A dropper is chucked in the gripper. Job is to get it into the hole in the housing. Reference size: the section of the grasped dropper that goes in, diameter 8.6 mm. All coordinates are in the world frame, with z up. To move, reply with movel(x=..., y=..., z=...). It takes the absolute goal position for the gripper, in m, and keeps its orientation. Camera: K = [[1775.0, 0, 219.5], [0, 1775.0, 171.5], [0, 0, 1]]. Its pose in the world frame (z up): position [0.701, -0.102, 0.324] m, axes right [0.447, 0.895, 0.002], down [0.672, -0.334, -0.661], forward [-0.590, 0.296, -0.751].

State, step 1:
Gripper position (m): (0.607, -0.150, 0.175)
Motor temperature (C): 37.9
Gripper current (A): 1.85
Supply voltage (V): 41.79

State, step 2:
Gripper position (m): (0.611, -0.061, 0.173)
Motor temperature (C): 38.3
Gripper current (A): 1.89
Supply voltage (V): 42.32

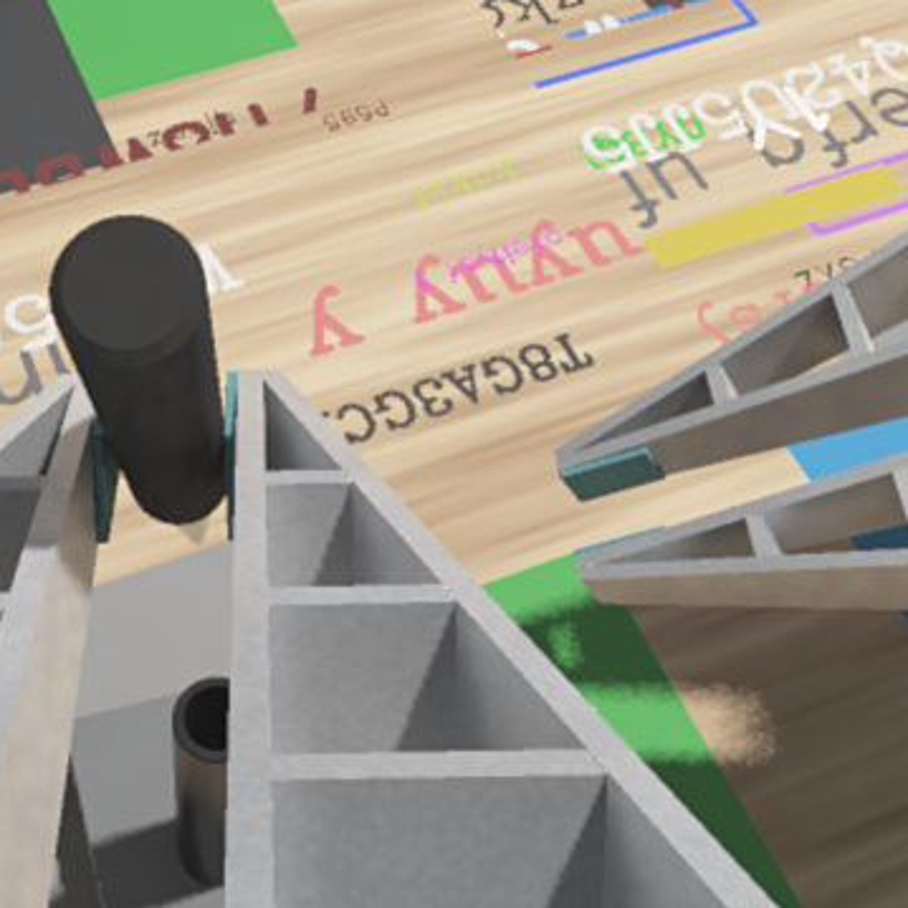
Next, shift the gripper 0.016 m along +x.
movel(x=0.627, y=-0.061, z=0.173)
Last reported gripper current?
1.89 A
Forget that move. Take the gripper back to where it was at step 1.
movel(x=0.607, y=-0.150, z=0.175)
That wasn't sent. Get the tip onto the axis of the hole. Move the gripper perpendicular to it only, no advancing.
movel(x=0.614, y=-0.060, z=0.173)
